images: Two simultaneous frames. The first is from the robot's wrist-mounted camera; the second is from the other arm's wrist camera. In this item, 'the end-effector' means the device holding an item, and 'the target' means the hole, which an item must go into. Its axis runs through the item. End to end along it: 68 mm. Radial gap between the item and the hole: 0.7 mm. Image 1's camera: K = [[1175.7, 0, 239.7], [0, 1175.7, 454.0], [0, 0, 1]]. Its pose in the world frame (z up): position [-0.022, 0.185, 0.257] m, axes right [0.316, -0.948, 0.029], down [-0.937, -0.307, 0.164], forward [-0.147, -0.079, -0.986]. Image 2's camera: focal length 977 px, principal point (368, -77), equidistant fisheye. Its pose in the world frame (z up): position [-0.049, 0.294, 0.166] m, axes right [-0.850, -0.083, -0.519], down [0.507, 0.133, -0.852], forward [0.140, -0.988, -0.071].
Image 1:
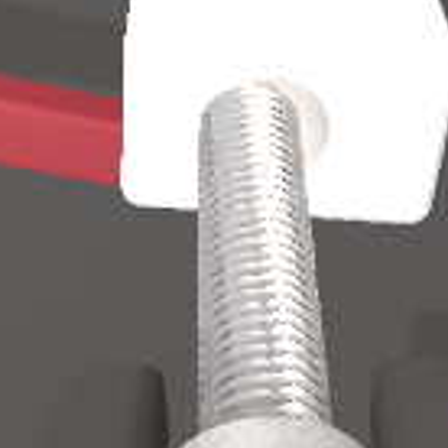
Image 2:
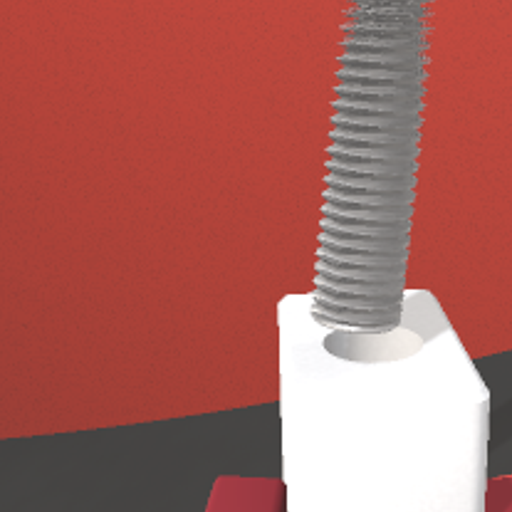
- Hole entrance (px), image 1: (274, 130)
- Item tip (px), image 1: (248, 126)
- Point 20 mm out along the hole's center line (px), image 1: (281, 214)
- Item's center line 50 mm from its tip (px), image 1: (265, 438)
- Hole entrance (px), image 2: (373, 342)
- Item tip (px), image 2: (355, 319)
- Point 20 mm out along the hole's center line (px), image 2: (373, 201)
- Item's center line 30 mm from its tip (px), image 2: (380, 91)
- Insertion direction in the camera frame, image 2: [0.00, 1.00, -0.03]
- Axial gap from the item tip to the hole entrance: 5.0 mm
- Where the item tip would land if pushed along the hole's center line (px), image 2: (355, 353)
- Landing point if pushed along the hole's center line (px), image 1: (247, 107)
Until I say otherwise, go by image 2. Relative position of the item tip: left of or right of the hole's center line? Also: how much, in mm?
Left, 2.3 mm
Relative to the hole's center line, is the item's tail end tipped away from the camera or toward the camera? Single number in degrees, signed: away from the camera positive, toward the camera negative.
2
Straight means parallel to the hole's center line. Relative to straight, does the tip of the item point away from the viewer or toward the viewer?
toward
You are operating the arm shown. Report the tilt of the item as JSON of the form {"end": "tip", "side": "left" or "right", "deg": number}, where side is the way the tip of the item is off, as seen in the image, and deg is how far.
{"end": "tip", "side": "left", "deg": 6}
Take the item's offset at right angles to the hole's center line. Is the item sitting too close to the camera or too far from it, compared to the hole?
Too close
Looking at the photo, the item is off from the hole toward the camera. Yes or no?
Yes
